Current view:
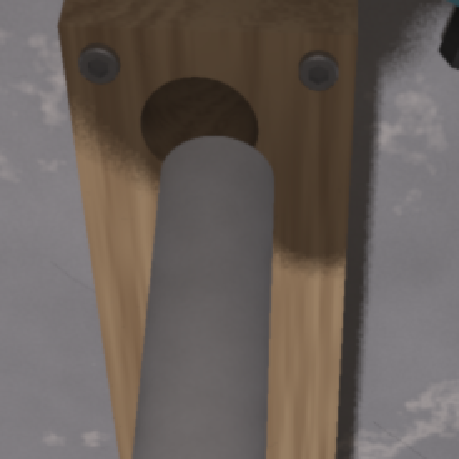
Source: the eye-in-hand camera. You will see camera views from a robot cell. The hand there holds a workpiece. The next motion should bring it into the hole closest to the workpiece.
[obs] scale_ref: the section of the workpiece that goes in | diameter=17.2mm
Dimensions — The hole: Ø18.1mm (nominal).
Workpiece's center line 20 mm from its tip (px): (211, 273)
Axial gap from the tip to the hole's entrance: 8.2 mm
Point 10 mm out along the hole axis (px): (194, 168)
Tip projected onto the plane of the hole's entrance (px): (221, 142)
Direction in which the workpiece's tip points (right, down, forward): [0.00, -0.84, 0.55]
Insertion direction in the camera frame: [0.01, -0.77, 0.63]
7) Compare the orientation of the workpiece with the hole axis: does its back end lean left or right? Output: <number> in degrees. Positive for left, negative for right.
-1
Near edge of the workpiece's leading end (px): (222, 136)
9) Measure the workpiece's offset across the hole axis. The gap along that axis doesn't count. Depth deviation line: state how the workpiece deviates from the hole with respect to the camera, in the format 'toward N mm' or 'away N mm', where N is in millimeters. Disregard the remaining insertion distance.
away 2.1 mm
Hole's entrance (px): (199, 128)
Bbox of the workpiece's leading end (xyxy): [166, 136, 268, 212]
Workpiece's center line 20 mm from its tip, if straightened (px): (209, 263)
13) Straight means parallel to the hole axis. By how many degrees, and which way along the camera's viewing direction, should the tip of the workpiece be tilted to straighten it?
6° away from the camera
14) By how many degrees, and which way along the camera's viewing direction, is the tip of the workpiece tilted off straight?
6° toward the camera
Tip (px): (217, 175)
